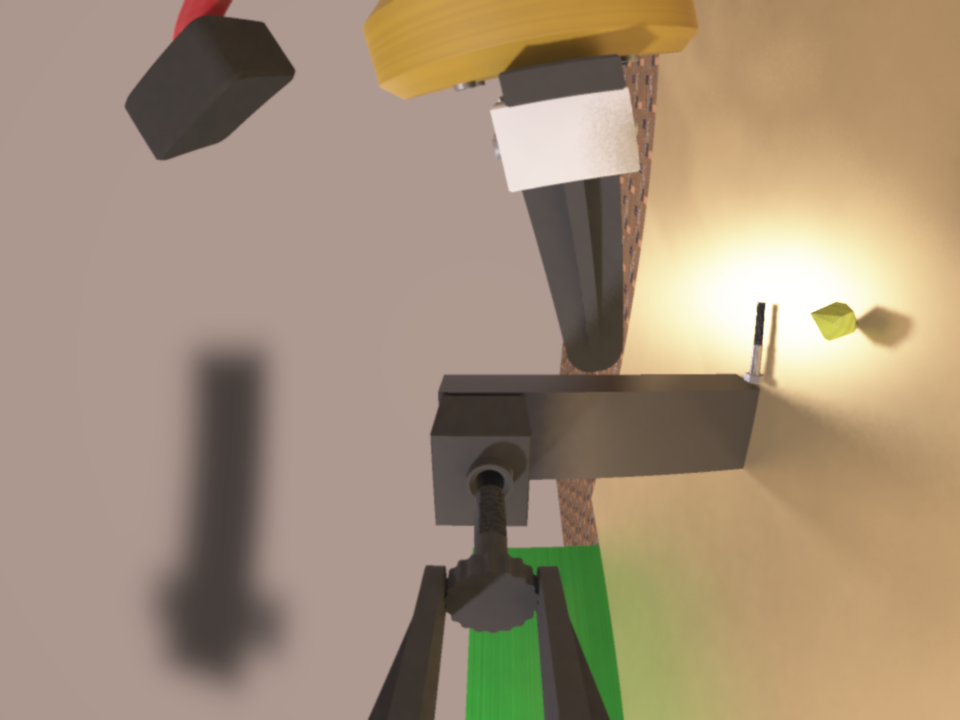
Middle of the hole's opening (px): (489, 485)
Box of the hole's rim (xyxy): [474, 472, 504, 497]
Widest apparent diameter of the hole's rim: 30 px
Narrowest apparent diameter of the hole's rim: 25 px
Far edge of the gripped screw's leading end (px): (489, 507)
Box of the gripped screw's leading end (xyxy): [475, 484, 504, 507]
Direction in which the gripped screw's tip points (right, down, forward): [0.01, -0.30, 0.95]
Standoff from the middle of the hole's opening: 16.8 mm
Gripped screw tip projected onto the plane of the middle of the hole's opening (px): (490, 471)
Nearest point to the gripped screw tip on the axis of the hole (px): (489, 510)
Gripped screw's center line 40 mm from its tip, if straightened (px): (488, 577)
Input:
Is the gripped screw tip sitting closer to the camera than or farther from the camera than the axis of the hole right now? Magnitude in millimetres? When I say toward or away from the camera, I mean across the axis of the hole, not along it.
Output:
Closer, 5.9 mm
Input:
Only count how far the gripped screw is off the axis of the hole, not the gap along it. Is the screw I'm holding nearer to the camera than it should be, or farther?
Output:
It's nearer than it should be.
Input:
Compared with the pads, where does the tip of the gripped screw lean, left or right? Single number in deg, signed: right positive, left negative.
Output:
-1
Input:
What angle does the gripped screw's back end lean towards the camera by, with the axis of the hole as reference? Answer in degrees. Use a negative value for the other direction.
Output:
-2
